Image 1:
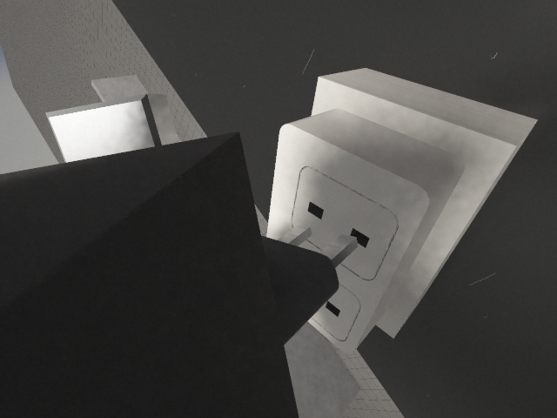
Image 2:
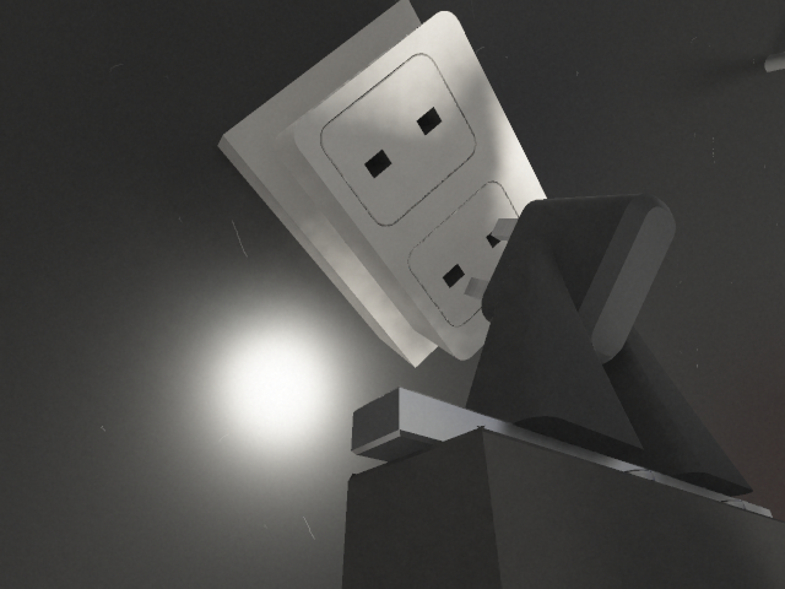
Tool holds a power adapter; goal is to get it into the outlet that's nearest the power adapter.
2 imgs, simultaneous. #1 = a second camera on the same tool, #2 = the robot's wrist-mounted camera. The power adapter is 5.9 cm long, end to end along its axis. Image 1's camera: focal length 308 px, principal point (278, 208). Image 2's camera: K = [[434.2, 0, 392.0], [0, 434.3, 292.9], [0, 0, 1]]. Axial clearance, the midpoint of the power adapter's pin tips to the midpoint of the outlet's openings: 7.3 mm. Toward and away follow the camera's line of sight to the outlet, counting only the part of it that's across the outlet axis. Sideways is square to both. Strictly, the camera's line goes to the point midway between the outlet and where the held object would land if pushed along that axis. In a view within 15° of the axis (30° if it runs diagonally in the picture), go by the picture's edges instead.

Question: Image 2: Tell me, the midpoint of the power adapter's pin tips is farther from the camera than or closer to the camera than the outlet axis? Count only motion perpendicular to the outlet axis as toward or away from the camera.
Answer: closer

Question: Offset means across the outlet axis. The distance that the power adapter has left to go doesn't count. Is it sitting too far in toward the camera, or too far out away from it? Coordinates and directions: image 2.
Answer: Too far in toward the camera

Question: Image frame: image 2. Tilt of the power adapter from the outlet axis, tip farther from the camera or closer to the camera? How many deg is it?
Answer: farther, 4 deg

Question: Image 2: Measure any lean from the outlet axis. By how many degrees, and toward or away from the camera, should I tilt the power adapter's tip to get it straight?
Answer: 4 degrees, toward the camera.

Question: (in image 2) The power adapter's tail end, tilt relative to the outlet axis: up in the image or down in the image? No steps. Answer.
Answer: up

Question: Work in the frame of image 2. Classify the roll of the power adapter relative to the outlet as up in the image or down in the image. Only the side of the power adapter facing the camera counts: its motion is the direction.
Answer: down

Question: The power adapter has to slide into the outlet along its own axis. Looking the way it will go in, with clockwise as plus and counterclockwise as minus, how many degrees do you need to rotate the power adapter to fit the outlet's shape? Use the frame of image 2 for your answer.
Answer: +25°
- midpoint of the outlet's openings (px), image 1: (336, 223)
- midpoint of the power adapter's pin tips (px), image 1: (327, 233)
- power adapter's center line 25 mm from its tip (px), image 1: (283, 269)
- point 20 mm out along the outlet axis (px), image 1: (305, 245)
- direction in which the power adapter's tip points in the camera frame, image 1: [0.69, -0.44, 0.57]
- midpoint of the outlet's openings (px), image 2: (475, 255)
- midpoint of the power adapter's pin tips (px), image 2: (484, 258)
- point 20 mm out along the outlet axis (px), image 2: (511, 264)
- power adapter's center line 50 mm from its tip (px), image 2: (600, 276)
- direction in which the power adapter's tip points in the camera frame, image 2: [-0.35, -0.16, 0.92]
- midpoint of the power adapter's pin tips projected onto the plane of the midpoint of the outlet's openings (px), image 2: (472, 255)
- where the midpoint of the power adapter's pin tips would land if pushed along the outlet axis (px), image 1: (337, 226)
